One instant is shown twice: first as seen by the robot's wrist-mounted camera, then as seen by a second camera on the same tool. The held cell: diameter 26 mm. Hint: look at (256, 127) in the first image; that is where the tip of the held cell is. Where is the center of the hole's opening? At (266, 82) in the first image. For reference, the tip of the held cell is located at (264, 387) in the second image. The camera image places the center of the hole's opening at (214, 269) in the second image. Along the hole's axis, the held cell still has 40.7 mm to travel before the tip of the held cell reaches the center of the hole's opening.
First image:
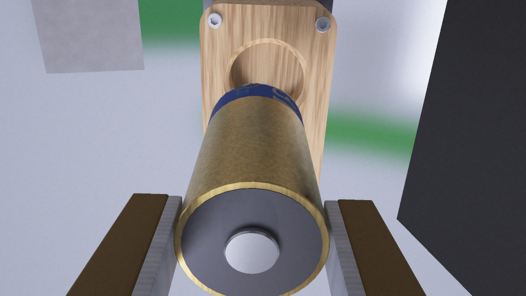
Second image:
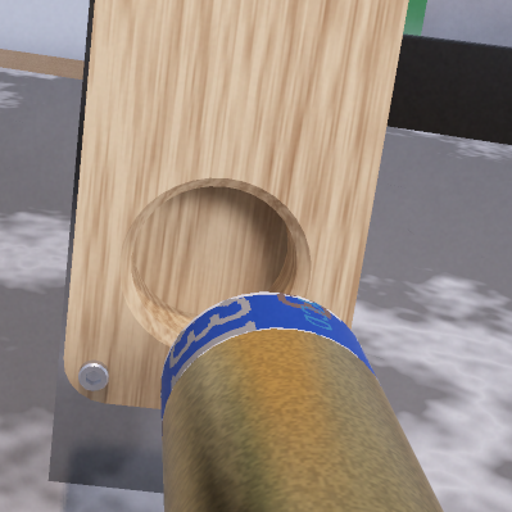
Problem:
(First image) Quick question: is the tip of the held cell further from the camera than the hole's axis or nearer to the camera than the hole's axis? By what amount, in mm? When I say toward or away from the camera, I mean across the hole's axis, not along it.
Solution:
further, 1 mm
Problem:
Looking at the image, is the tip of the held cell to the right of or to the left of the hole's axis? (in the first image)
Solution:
left
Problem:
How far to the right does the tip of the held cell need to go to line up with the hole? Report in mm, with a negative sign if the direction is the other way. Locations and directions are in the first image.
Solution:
3
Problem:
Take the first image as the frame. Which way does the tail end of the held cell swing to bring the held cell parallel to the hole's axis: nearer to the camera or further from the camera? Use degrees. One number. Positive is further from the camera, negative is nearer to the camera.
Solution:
0
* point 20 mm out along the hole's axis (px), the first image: (267, 100)
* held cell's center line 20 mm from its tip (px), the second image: (287, 481)
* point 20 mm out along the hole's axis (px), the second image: (224, 319)
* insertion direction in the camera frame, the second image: [0.05, -0.26, 0.97]
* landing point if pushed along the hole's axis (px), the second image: (234, 268)
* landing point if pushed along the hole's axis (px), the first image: (257, 83)
